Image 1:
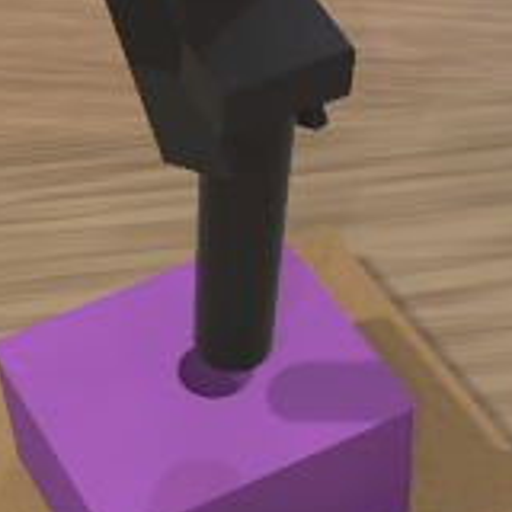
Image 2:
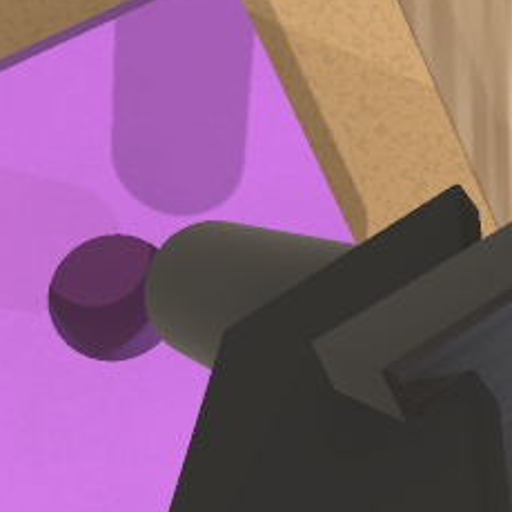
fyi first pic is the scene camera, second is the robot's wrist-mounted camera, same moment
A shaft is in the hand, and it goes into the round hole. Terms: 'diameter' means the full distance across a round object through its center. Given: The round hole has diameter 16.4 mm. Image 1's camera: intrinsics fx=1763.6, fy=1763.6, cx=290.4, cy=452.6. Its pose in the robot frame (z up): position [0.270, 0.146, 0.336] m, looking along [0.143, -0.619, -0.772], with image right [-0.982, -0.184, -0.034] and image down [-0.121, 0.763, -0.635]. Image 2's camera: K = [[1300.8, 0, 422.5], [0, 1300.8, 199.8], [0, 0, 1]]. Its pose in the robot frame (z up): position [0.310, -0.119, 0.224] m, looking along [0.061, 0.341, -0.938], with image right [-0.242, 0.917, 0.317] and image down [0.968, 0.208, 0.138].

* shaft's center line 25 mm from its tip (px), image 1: (238, 260)
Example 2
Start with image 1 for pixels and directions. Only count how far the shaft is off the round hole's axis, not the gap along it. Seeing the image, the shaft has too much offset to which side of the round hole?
The right
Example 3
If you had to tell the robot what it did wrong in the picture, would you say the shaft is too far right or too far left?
I'd say it's too far right.
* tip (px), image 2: (213, 290)
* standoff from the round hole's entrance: 18.5 mm
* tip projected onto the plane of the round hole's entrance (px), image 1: (238, 400)
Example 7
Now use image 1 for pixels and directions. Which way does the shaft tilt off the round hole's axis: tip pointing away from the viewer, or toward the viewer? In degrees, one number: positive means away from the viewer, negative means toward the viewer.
+7
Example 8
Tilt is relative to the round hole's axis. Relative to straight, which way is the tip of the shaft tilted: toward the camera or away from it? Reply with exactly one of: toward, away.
away
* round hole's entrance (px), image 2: (115, 298)
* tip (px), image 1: (232, 339)
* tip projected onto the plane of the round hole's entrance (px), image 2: (189, 260)
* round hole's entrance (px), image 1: (215, 368)
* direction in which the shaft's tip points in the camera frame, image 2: [-0.43, -0.04, 0.90]
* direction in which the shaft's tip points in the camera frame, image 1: [-0.07, 0.54, 0.84]
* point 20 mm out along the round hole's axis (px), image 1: (209, 302)
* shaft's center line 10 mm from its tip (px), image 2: (240, 299)
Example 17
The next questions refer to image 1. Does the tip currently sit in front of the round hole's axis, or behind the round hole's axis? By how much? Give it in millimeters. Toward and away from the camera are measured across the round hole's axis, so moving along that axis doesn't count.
9.5 mm in front
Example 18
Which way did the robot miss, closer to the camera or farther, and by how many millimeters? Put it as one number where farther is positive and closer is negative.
-9.5 mm
